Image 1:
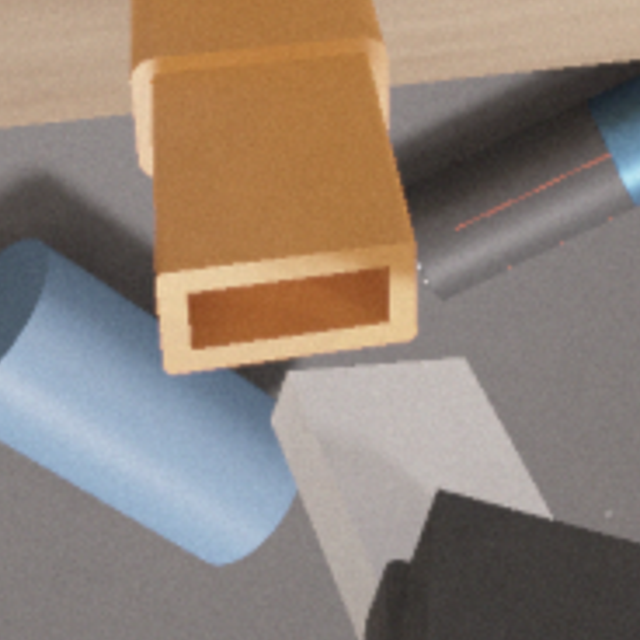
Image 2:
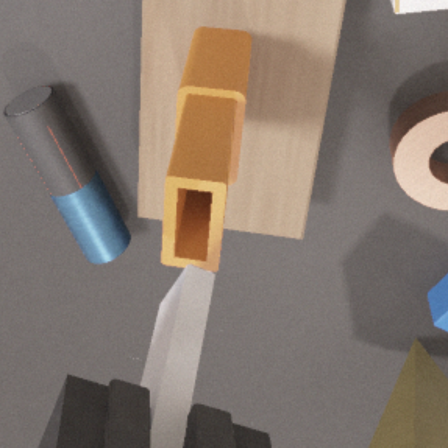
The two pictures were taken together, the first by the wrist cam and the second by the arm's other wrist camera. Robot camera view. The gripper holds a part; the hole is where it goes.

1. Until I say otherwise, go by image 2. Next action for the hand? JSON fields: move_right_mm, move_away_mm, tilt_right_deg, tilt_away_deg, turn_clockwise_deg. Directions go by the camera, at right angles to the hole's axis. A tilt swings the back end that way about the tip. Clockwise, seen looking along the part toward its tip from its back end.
{"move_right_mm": -1.0, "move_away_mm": -5.6, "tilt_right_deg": 2, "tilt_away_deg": -13, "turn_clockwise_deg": -18}
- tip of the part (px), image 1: (366, 381)
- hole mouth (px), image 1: (290, 308)
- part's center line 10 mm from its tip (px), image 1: (409, 469)
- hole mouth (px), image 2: (192, 225)
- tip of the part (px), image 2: (187, 286)
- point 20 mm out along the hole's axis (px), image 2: (179, 300)
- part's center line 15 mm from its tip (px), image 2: (171, 359)
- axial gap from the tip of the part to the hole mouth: 10.9 mm
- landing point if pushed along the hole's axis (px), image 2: (193, 246)
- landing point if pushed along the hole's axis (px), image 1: (350, 295)
